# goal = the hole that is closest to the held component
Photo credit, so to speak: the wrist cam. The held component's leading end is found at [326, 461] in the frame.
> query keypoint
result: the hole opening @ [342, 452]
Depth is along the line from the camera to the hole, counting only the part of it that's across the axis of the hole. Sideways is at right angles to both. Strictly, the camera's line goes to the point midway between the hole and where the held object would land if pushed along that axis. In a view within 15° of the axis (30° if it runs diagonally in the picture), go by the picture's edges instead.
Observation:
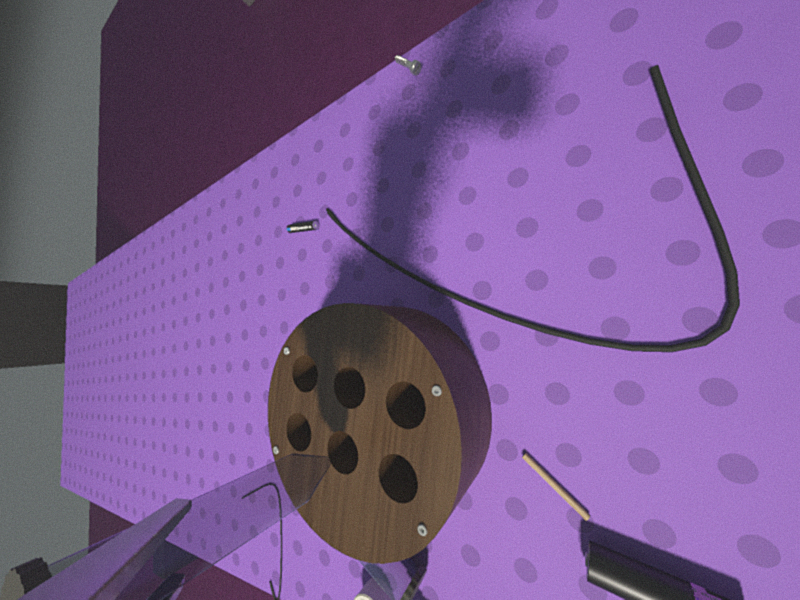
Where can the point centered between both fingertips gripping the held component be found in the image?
[181, 540]
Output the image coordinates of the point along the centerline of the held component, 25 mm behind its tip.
[297, 478]
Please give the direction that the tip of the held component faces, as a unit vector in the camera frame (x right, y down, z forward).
[0.49, 0.08, 0.87]
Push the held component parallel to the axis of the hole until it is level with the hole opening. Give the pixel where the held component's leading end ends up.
[344, 451]
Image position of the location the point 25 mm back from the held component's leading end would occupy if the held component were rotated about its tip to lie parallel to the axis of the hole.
[296, 478]
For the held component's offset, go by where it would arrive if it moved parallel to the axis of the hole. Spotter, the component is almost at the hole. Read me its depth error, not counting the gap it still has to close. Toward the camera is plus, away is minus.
+2.6 mm
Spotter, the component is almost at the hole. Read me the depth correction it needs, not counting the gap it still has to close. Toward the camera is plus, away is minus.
-2.6 mm
